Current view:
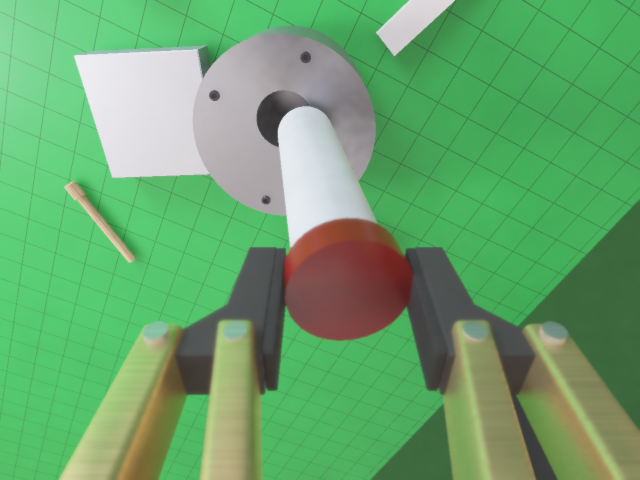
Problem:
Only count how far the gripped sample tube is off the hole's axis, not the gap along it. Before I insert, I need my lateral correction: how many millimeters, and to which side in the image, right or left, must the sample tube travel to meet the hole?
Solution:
10.7 mm, left
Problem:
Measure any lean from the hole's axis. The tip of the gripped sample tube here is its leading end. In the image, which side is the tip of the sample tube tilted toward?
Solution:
Left
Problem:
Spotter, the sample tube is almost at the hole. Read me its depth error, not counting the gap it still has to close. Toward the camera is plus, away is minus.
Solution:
-1.8 mm
